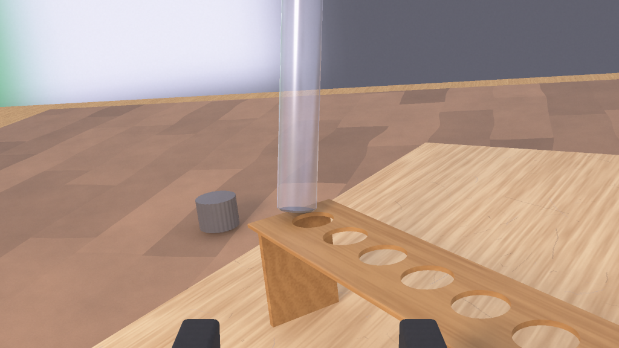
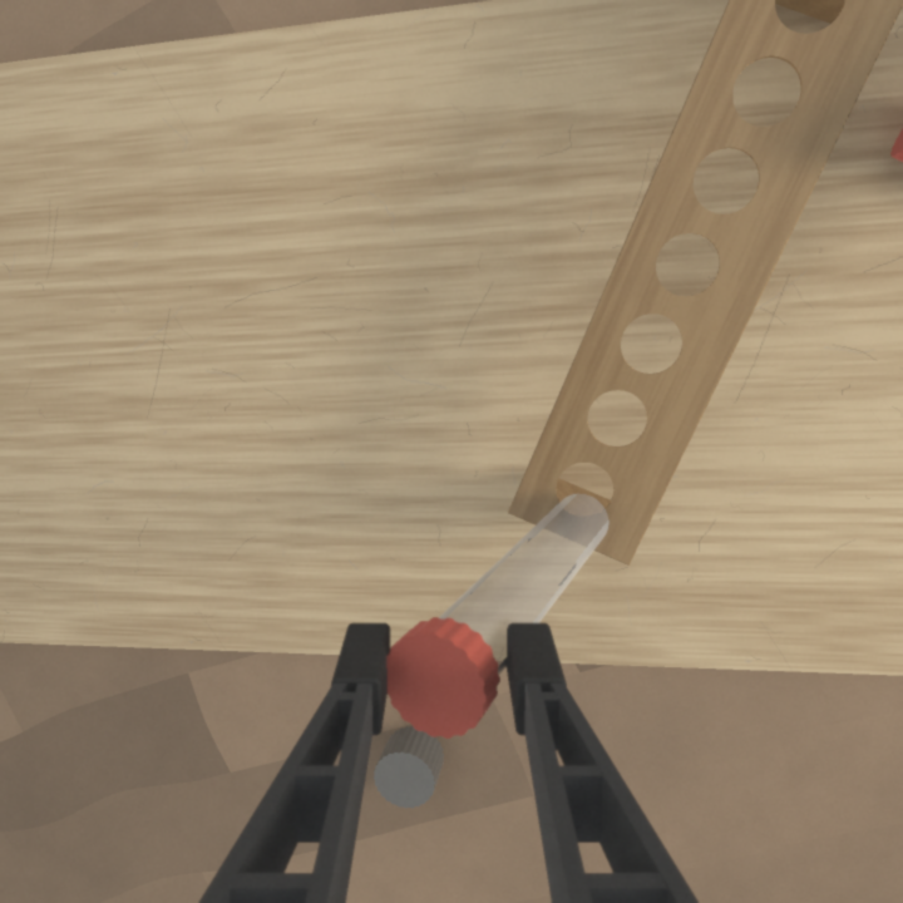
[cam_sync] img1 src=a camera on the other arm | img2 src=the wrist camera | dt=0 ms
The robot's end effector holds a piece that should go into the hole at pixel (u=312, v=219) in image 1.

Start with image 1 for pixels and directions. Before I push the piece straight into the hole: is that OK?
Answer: Not yet. Tilt the piece's tail end 8° to the left and 10° toward the viewer, pivoting on its tip. Shift the piece 7 mm to the right and 6 mm toward the viewer. Then slide it straight in.
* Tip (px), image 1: (296, 209)
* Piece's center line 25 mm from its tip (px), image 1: (298, 153)
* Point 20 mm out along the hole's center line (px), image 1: (308, 175)
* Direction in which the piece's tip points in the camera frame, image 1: [-0.03, 0.99, 0.12]
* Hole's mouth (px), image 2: (584, 490)
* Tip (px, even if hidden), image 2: (582, 519)
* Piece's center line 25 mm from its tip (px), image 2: (560, 543)
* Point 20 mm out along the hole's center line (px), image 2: (583, 507)
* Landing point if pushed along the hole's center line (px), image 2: (582, 516)
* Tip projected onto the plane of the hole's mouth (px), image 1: (297, 216)
